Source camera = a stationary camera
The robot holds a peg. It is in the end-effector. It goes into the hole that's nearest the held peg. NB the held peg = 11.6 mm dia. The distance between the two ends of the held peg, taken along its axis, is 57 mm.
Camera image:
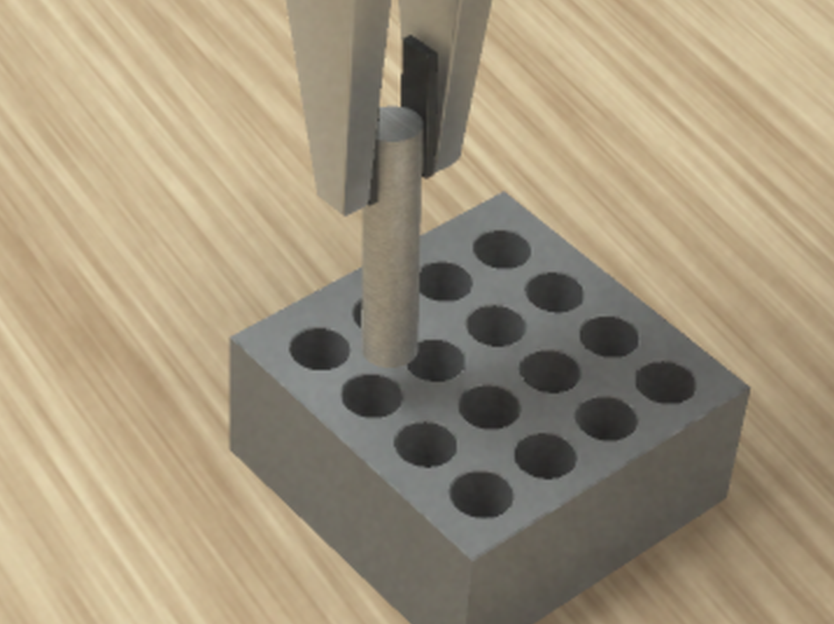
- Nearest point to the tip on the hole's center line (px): [374, 355]
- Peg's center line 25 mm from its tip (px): [391, 254]
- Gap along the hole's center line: 1.16 cm
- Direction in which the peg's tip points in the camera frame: [-0.01, 0.75, 0.66]
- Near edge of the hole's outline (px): [370, 416]
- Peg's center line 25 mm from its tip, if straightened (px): [395, 260]
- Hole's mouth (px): [372, 394]
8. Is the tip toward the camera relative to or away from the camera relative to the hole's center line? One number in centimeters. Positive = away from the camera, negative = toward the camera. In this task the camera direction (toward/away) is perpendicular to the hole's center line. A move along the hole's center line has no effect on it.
0.21
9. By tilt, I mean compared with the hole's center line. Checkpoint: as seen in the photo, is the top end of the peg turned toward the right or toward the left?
left
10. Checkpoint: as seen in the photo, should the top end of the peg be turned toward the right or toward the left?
right
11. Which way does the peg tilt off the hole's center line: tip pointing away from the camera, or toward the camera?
Toward
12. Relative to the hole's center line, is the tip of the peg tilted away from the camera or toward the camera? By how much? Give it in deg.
4° toward
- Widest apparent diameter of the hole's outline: 61 px
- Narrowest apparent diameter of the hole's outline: 43 px
